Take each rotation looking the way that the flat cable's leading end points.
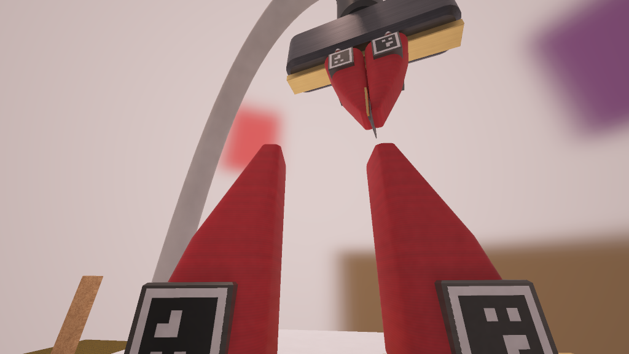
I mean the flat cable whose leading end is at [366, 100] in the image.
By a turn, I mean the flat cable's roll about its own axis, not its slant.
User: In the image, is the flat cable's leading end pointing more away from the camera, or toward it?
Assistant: Toward
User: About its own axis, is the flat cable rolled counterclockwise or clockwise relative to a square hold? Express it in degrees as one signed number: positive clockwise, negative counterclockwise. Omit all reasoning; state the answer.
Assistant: -3
